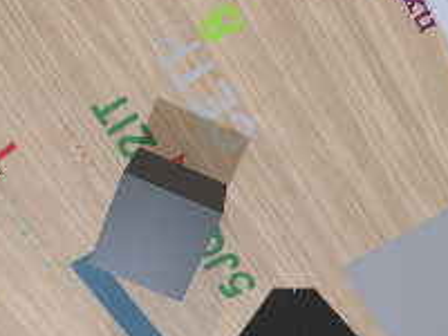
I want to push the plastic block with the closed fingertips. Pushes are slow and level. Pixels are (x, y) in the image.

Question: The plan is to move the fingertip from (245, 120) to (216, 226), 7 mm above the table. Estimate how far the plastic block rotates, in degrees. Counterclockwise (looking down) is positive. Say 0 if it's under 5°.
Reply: -32
